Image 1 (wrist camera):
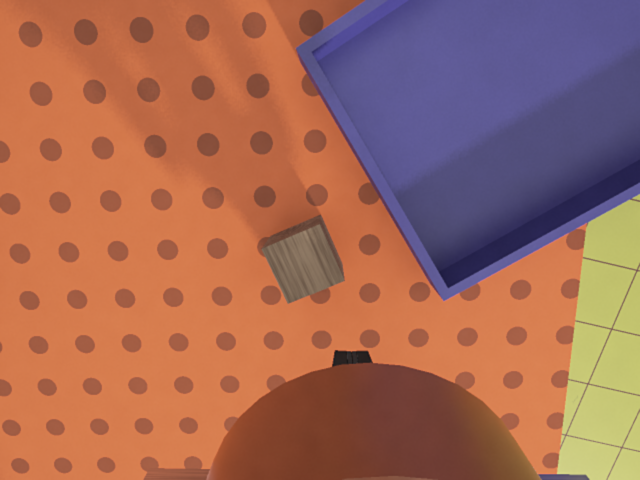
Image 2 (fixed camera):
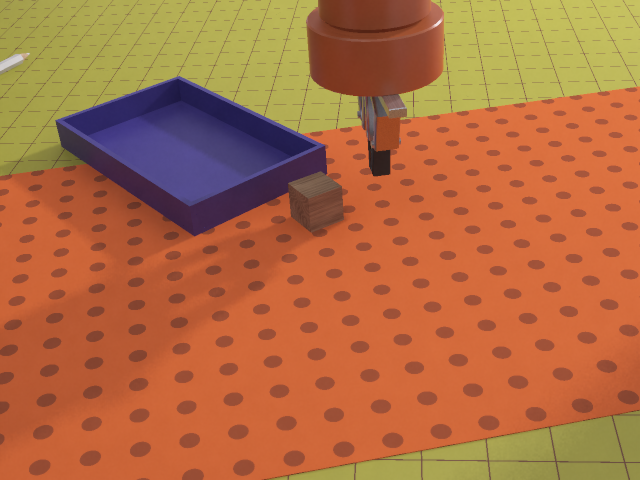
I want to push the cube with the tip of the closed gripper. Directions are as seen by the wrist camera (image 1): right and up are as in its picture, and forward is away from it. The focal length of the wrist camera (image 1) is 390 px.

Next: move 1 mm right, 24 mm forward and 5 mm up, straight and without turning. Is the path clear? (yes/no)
no

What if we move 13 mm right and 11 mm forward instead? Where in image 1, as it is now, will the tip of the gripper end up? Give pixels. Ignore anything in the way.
[377, 354]

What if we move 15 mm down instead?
[351, 396]

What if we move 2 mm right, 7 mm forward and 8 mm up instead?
[355, 340]
